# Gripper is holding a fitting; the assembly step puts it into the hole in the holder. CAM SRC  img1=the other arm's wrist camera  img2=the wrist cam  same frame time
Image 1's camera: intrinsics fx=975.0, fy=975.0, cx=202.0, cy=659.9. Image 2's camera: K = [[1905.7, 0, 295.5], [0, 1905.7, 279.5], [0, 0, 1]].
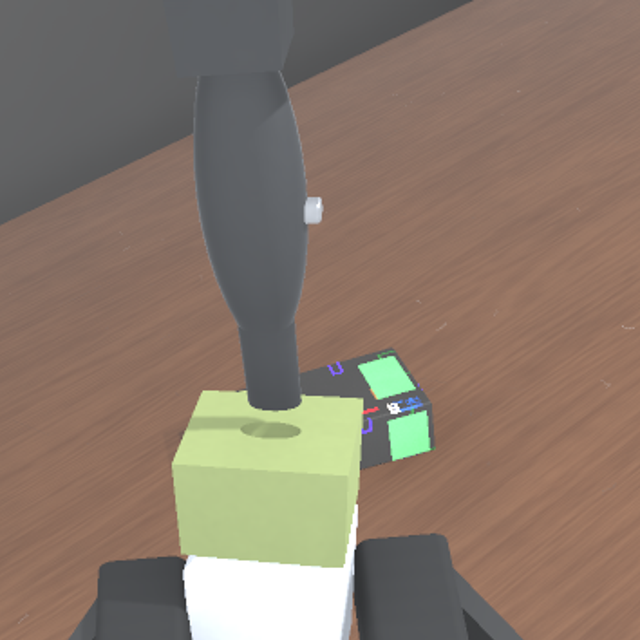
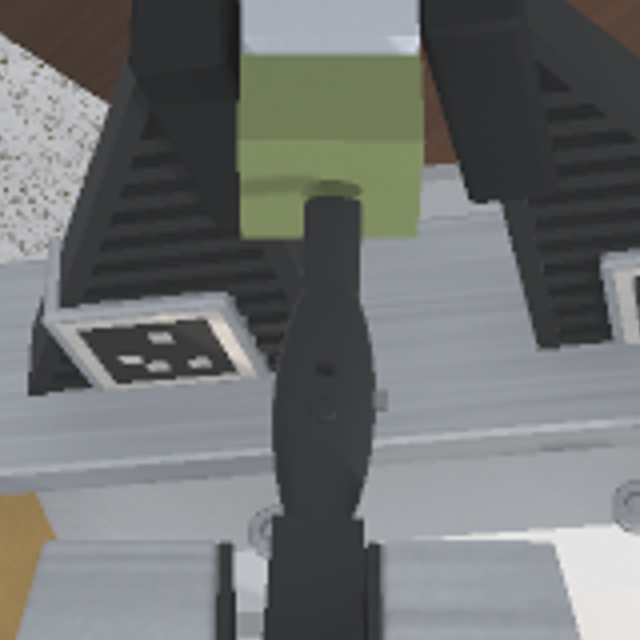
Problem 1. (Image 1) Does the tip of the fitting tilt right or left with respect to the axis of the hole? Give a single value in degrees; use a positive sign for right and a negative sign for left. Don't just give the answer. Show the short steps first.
Tip at (275, 403)
20 mm back along its center line: (241, 105)
If it were straight, that would be at (269, 79)
The difference has a component of 28.2 px left
At about 18.56 px/mm, that's 28.2 / 18.56 = 1.5 mm
Its rear end leans asin(1.5 / 20) = 4° that way, so its tip points right
Answer: 4
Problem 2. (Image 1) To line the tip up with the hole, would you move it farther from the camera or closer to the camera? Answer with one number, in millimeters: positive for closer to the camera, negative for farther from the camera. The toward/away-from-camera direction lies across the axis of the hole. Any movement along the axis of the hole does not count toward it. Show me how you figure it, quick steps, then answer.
Image 1: tip at (275, 403), hole at (270, 430)
Image 2: tip at (333, 202), hole at (330, 191)
Let g be the gap along the axis, d the offset away from image 1's camera, and s the offset to the right in image 1
s ≈ 0.3 mm
In image 1 it looks 1.8 mm out along the axis: 0.85 g + 0.53 d = 1.8
In image 2 it looks 0.7 mm out along the axis: 0.76 g - 0.65 d - 0.1 s = 0.7
Solving: g = 1.6 mm, d = 0.8 mm
Answer: 0.8
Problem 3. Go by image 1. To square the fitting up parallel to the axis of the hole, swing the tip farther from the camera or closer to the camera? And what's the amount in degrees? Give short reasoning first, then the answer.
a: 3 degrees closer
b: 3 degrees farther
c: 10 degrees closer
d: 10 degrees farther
If it were straight, the fitting would be seen about 60° from end-on
It's seen about 50° from end-on
Its rear end leans 60 - 50 = 10° closer to the camera, so its tip points farther from the camera
Answer: c
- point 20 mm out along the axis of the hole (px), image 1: (264, 116)
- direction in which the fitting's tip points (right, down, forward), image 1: [0.15, 0.58, 0.80]
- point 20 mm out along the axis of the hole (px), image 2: (332, 446)
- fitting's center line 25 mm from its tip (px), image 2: (316, 568)
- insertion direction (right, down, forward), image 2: [0.00, -0.79, 0.62]
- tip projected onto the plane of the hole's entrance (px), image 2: (333, 183)
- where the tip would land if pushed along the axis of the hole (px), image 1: (275, 424)
